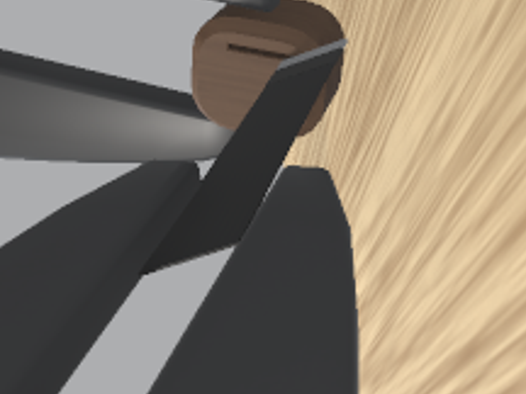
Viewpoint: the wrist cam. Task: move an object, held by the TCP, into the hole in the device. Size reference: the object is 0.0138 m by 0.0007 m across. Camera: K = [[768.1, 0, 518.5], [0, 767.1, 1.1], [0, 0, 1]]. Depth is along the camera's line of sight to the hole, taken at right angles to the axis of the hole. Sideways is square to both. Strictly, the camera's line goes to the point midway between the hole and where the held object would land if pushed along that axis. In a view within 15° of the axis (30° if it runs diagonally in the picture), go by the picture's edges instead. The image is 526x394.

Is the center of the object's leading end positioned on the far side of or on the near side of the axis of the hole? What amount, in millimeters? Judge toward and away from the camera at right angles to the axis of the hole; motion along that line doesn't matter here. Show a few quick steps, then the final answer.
Leading end at [314, 51], hole at [264, 53]
Gap along the axis ≈ 0.8 mm
Pushed straight in, it lands at [316, 49]
Its miss has a component of 33.4 px to the near side
Scale that way ≈ 4.51 px/mm
Offset = 33.4 / 4.51 = 7.4 mm
So: Near side, 7.4 mm
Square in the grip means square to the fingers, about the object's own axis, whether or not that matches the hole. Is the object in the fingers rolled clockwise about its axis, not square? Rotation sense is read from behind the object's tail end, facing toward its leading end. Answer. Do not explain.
No
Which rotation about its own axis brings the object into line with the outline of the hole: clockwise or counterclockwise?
Clockwise
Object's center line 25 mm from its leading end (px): [274, 117]
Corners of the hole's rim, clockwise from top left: [228, 44], [300, 57], [300, 63], [228, 49]
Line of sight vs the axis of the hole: 33°
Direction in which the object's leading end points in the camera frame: [0.01, -0.37, 0.93]
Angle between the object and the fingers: 2°
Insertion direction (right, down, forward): [0.05, -0.36, 0.93]
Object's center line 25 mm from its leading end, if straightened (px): [268, 116]
